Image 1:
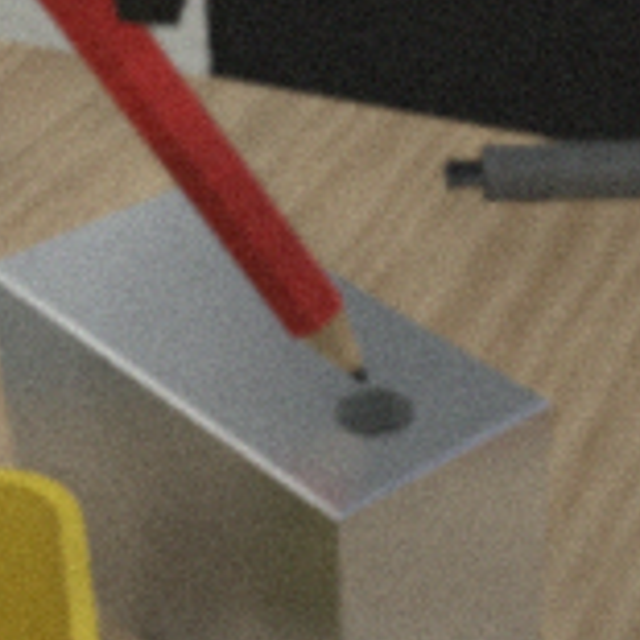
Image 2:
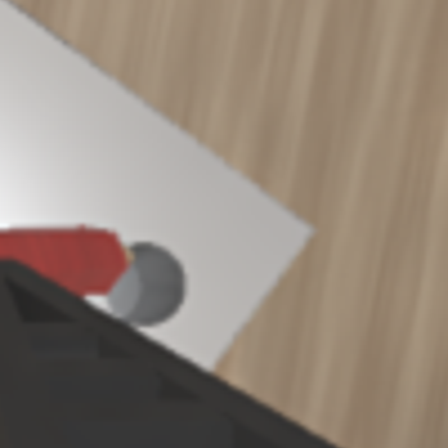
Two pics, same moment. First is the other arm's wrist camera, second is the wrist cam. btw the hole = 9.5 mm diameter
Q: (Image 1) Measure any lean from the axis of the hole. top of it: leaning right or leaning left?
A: left
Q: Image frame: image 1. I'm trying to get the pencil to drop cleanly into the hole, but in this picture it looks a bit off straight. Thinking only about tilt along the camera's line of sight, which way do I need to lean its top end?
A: Toward the camera
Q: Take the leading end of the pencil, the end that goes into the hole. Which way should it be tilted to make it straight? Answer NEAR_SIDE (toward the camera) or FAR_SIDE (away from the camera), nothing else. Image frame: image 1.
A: FAR_SIDE
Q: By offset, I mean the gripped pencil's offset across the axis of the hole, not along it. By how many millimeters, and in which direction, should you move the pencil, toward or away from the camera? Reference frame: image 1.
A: 3 mm toward the camera
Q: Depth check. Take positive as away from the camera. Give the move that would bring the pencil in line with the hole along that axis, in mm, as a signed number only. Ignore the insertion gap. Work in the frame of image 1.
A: -3
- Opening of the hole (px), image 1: (373, 412)
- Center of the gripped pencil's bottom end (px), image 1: (365, 382)
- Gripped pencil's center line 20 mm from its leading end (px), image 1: (266, 248)
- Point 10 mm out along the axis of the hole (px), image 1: (372, 338)
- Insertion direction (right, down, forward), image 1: [0.01, 0.78, 0.63]
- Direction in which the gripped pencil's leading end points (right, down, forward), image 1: [0.53, 0.69, 0.49]
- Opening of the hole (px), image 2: (144, 284)
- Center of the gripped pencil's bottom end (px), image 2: (132, 256)
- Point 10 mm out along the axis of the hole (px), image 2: (159, 283)
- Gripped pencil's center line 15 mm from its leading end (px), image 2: (76, 260)
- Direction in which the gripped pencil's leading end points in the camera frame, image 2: [0.52, 0.05, 0.85]
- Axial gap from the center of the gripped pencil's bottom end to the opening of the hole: 2 mm
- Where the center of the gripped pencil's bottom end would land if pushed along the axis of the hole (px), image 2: (129, 257)
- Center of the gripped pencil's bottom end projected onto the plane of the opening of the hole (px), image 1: (365, 396)
